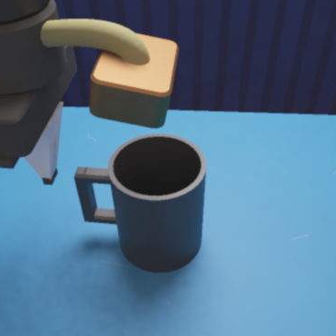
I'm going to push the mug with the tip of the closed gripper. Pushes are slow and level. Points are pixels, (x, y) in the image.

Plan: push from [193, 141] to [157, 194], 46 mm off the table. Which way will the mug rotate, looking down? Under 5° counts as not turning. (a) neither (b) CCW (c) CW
a
